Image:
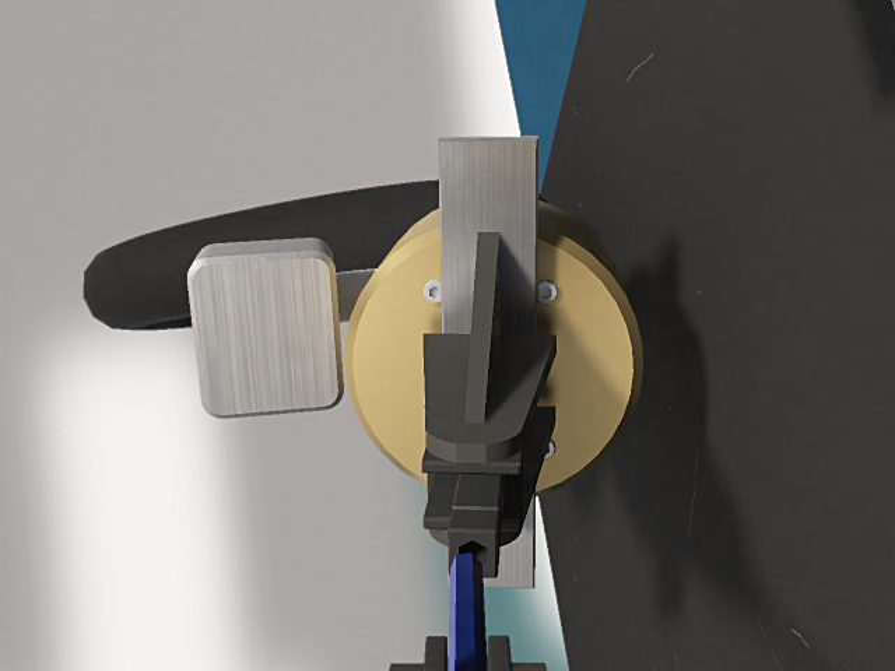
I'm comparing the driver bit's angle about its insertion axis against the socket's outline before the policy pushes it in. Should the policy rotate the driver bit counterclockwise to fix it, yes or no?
Yes.
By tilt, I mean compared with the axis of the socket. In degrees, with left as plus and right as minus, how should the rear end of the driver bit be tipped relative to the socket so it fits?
+4°
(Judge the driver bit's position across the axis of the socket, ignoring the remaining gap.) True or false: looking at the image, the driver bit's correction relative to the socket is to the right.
True
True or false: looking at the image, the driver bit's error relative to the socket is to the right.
False
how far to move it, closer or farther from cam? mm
farther, 3.0 mm
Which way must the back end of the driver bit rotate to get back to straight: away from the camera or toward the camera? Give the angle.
Away from the camera, 4°
